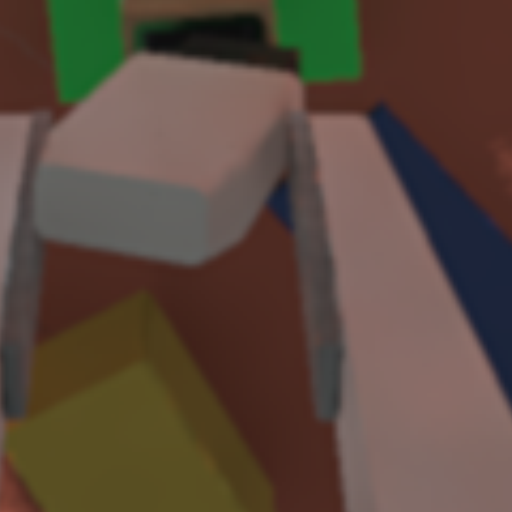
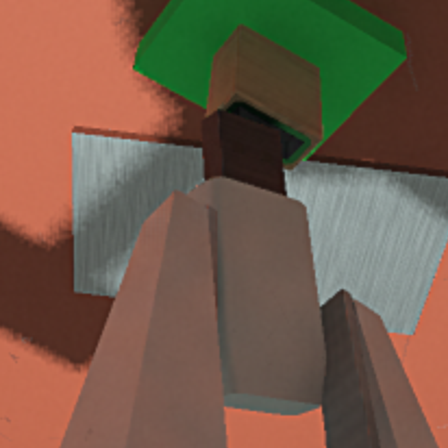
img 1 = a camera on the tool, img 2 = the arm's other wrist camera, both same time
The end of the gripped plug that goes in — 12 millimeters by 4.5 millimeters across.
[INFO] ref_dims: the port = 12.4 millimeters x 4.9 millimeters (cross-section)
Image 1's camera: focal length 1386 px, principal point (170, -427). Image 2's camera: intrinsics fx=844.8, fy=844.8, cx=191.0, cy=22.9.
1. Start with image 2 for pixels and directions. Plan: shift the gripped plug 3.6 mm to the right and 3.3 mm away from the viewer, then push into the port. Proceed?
No. Tilt the gripped plug's back end 8° to the left and 18° toward the viewer, pivoting on its leading end. Twist it 6° anticlockwise, as seen from its back end. Then make that move, and slide it straight in.
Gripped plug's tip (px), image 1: (245, 61)
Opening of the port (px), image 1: (200, 47)
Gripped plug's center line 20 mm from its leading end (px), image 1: (191, 127)
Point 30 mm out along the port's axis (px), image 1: (202, 214)
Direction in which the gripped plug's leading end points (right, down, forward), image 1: [0.31, 0.03, 0.95]
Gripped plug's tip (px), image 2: (240, 125)
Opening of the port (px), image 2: (263, 133)
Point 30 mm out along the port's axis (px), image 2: (257, 293)
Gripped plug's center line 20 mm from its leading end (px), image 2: (251, 252)
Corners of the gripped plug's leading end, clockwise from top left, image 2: (199, 120), (218, 107), (280, 129), (261, 142)
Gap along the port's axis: 2.2 mm
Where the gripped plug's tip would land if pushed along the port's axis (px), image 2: (241, 115)
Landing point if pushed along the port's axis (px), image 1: (245, 52)

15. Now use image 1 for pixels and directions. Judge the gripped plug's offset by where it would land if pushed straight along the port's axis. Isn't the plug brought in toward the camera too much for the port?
No

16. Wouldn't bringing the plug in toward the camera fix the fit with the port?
Yes
